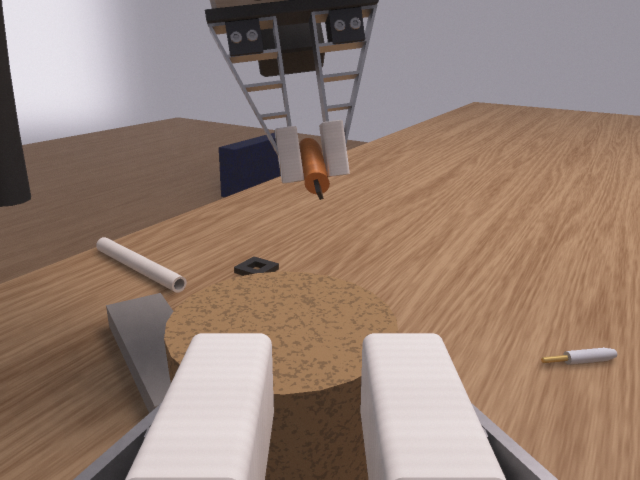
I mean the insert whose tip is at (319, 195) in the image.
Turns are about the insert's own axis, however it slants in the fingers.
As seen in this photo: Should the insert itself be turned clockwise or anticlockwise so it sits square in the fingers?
Clockwise
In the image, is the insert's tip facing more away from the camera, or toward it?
Toward
